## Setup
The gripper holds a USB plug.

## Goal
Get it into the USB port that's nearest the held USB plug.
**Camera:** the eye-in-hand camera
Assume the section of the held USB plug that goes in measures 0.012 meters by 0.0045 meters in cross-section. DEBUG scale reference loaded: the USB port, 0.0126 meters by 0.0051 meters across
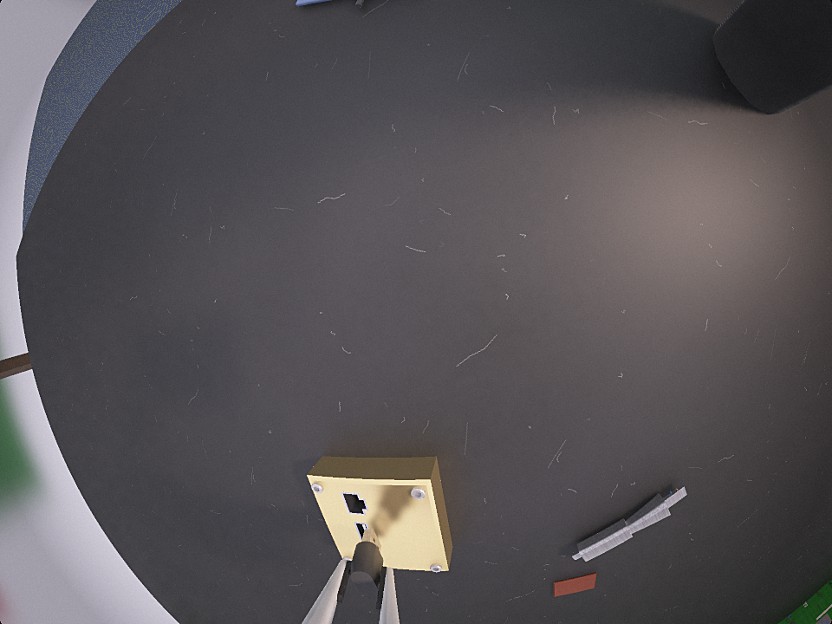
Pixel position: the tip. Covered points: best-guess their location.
(373,537)
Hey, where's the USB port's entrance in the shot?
(363,532)
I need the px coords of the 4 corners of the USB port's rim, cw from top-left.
(355,523), (365,524), (371,540), (362,539)
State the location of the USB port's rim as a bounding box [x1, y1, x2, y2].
[355, 523, 371, 540]
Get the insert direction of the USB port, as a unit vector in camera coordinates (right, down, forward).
[0.20, -0.15, 0.97]
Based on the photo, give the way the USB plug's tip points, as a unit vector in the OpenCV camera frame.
[0.01, 0.00, 1.00]
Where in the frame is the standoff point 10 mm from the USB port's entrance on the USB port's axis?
(357,546)
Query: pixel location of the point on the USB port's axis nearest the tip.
(362,535)
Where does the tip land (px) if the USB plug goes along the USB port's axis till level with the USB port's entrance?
(374,534)
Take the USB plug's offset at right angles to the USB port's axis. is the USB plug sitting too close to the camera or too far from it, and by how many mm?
too close to the camera, 2 mm
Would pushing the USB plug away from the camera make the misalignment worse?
No
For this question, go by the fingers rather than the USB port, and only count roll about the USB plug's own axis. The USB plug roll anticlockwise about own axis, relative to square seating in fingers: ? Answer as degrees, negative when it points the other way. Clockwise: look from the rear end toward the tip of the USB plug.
25
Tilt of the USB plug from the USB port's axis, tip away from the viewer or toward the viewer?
away
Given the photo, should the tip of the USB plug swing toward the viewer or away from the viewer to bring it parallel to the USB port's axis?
toward
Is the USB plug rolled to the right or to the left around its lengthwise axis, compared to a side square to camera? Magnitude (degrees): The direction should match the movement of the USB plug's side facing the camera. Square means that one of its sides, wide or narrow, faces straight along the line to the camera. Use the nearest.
left, 28°
